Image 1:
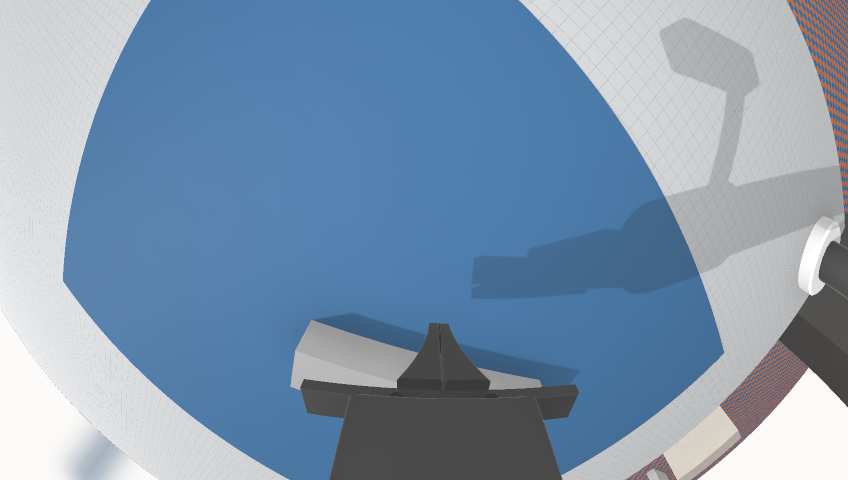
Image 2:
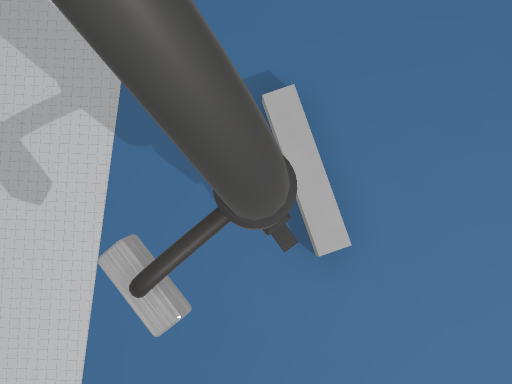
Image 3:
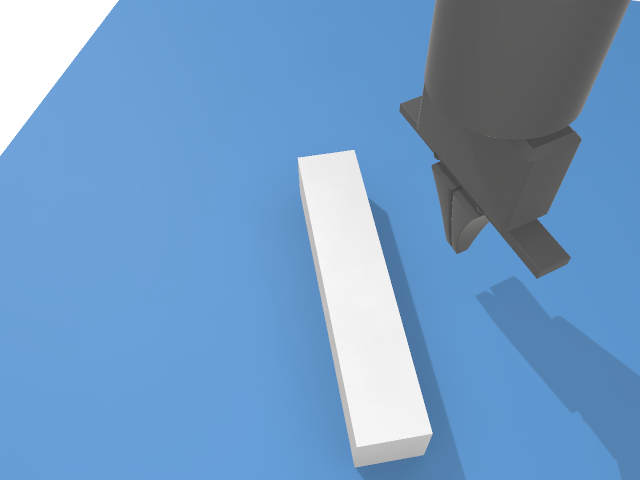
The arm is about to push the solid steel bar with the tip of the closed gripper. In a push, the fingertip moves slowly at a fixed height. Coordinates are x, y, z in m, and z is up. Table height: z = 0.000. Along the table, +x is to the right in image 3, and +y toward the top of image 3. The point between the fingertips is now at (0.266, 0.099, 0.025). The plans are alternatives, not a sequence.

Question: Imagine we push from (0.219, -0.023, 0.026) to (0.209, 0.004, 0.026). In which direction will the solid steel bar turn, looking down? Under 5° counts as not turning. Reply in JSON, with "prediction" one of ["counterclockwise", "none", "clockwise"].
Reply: {"prediction": "none"}

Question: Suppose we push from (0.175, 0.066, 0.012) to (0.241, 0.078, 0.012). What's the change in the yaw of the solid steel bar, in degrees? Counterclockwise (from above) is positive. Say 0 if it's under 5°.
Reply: 21

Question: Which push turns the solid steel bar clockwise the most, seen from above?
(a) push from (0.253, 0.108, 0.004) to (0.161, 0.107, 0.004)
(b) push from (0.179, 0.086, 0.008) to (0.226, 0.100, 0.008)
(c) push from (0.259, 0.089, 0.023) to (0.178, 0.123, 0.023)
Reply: (b)

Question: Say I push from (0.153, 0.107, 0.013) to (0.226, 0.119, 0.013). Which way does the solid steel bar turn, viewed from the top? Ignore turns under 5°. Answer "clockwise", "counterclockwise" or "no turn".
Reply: clockwise

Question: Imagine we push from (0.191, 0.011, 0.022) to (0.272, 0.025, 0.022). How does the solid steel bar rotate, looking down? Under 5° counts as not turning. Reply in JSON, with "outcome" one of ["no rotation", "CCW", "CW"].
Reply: {"outcome": "CCW"}

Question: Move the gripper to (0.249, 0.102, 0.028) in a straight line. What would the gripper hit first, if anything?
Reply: Nothing

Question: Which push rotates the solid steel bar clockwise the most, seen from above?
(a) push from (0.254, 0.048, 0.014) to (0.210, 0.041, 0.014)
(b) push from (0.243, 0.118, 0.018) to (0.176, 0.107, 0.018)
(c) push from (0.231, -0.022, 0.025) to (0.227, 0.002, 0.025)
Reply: (a)

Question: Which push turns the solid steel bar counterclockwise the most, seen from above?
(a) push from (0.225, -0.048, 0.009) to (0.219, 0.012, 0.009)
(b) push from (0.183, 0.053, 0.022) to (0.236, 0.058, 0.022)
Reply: (b)

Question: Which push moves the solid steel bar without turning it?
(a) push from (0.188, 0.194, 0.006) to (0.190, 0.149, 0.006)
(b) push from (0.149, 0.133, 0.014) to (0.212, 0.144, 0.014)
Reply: (a)

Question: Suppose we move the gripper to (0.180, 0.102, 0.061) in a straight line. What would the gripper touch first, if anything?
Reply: Nothing
